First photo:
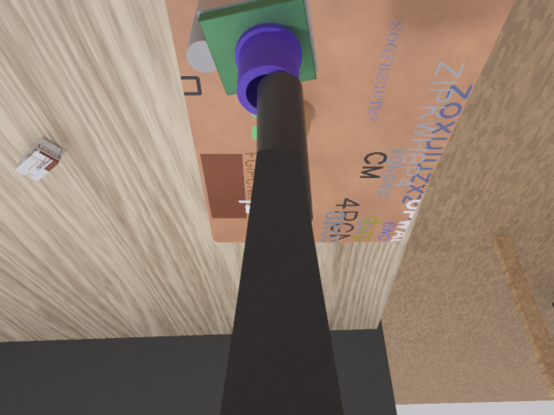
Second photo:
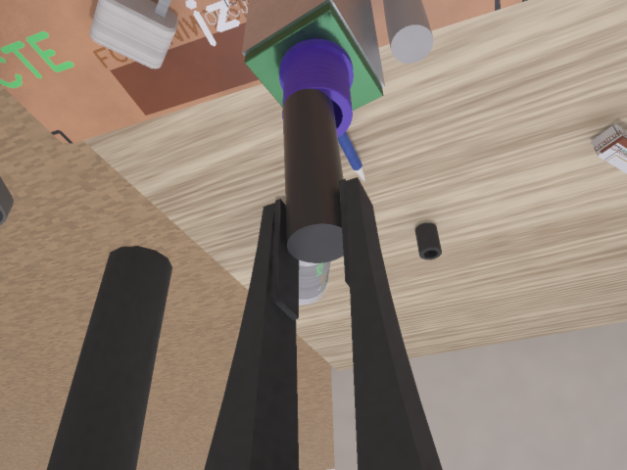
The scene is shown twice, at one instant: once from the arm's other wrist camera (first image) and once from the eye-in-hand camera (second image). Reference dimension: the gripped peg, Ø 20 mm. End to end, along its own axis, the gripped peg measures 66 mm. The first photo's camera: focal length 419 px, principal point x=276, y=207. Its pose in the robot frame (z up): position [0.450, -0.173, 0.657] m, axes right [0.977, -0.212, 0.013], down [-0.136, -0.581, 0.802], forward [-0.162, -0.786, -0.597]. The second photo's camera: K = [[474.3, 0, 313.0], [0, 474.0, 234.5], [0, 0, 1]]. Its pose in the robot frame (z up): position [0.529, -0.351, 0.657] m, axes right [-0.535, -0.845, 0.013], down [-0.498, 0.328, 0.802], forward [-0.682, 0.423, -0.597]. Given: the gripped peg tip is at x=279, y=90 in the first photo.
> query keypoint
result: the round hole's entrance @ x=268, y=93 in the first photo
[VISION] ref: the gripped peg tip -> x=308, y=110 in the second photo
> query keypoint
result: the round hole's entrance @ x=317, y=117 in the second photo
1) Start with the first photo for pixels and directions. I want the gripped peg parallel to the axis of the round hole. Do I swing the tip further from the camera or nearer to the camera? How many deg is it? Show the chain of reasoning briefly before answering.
Tip at x=279, y=90
30 mm back along its center line: x=281, y=142
If it were straight, that would be at x=281, y=139
The difference has a component of 3.0 px further from the camera
At about 1.84 px/mm, that's 3.0 / 1.84 = 1.6 mm
Its rear end leans asin(1.6 / 30) = 3° that way, so its tip points nearer to the camera
So: Further, 3 degrees
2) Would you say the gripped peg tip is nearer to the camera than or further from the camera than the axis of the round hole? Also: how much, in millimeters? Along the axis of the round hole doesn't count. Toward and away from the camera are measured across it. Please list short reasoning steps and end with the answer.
The first photo: tip at x=279, y=90, round hole at x=268, y=93
The second photo: tip at x=308, y=110, round hole at x=317, y=117
Let g be the gap along the axis, d the offset away from the first photo's camera, and s the offset to the right in the first photo
s ≈ 5.0 mm
In the first photo it looks -1.3 mm out along the axis: 0.62 g + 0.79 d - 0.02 s = -1.3
In the second photo it looks -2.7 mm out along the axis: 0.64 g - 0.25 d - 0.73 s = -2.7
Solving: g = 0.7 mm, d = -2.1 mm
So: Nearer, 2.1 mm
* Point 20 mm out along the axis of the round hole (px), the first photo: x=268, y=124
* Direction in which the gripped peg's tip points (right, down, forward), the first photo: [-0.02, -0.83, 0.55]
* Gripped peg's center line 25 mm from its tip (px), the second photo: x=311, y=154
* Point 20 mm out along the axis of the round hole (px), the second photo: x=318, y=152
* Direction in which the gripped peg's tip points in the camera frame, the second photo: [-0.06, -0.79, 0.62]
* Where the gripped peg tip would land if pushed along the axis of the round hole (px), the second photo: x=308, y=109
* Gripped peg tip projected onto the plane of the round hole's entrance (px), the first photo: x=279, y=89
